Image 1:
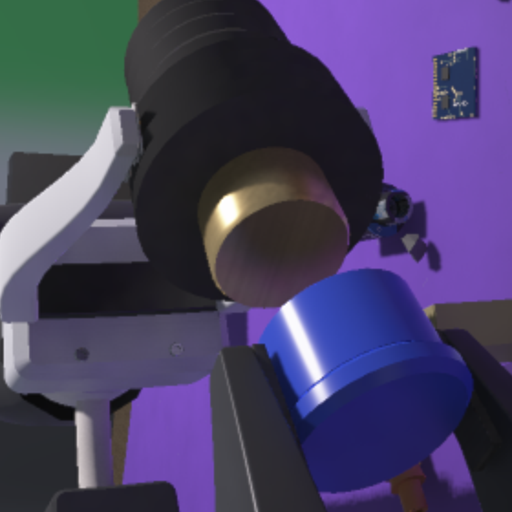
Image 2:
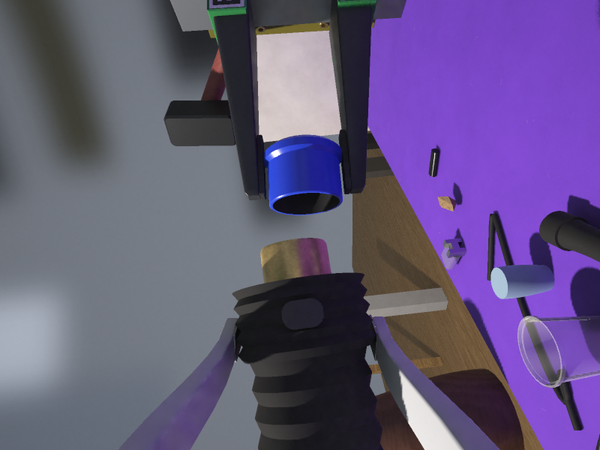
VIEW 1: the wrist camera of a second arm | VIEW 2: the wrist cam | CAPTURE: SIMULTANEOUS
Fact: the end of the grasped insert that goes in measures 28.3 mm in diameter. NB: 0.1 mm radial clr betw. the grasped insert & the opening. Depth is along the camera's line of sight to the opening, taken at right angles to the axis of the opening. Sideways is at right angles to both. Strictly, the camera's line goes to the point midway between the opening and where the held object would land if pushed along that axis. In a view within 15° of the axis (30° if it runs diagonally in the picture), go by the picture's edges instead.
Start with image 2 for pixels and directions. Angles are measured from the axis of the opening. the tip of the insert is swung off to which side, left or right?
left

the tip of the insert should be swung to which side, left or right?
right

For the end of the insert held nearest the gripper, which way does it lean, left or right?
right

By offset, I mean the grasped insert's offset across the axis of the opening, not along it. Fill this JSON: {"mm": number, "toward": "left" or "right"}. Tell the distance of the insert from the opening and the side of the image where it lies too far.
{"mm": 6.7, "toward": "left"}

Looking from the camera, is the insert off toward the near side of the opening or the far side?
Far side
